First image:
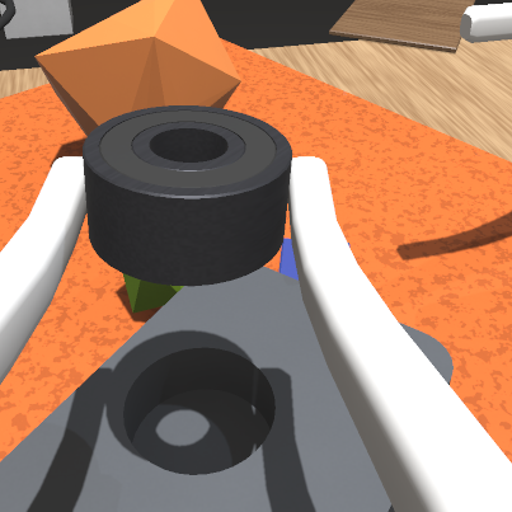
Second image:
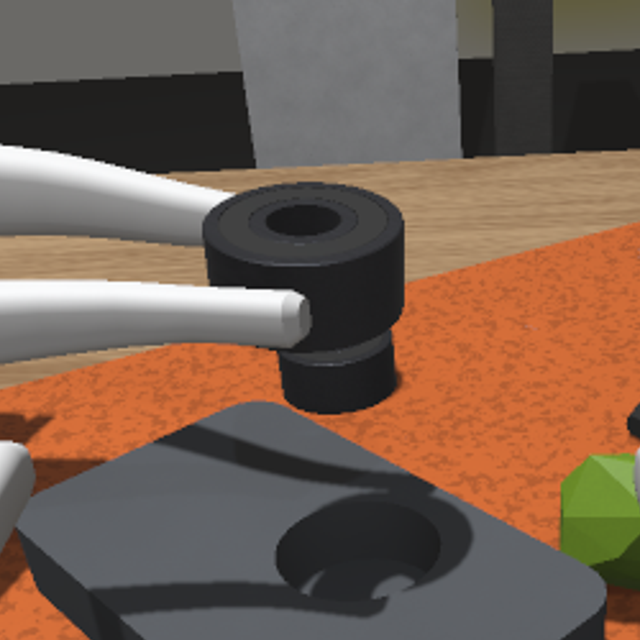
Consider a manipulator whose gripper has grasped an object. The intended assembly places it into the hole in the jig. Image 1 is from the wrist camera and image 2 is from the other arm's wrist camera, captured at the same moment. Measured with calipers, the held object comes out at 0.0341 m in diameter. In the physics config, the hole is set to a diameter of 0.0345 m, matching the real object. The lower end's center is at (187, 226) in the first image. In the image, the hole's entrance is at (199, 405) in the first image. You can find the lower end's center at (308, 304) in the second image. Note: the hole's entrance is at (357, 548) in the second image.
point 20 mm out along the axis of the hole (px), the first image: (195, 344)
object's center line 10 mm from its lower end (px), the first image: (188, 176)
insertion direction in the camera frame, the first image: [0.00, 0.82, 0.57]
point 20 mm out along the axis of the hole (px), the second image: (348, 466)
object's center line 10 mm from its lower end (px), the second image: (305, 252)
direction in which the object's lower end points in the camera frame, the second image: [-0.01, 0.78, 0.62]
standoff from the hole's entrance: 54.2 mm
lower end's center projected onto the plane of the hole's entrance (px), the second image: (340, 547)
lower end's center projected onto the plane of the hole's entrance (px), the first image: (200, 419)

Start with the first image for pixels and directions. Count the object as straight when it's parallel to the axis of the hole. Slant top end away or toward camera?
toward

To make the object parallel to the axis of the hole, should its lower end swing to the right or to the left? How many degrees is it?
4° right

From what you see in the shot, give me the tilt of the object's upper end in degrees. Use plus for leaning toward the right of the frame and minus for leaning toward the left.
4°

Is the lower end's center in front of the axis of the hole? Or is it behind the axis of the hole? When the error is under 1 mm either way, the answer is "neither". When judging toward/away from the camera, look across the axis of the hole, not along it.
in front
